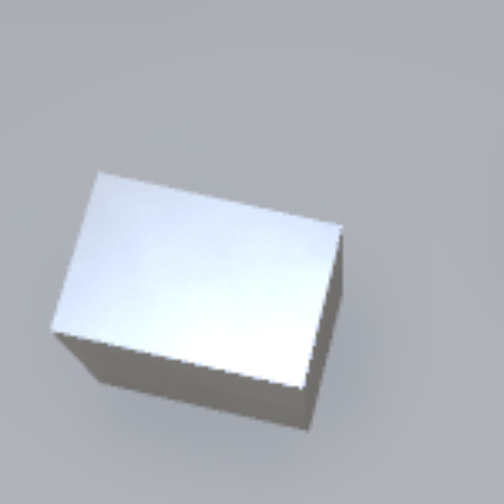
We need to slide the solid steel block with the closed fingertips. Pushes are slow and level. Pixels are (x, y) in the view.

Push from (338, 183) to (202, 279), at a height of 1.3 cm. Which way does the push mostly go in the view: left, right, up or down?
left

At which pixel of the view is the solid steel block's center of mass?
(211, 311)

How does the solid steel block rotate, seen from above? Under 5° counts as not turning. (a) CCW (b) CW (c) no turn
a
